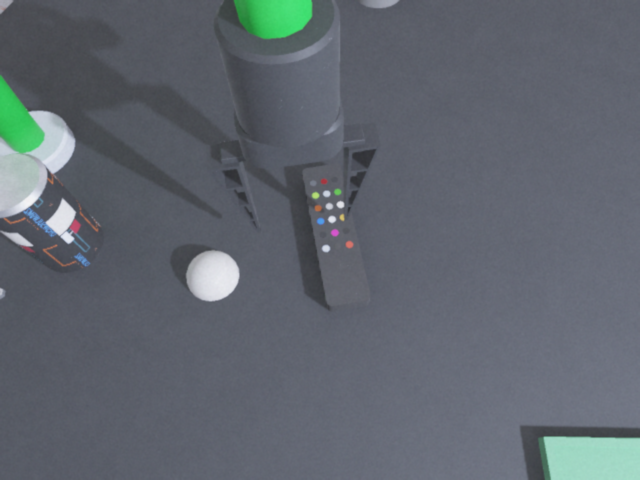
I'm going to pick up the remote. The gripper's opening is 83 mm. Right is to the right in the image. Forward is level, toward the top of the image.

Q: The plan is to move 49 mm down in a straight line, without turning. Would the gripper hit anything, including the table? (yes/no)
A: yes
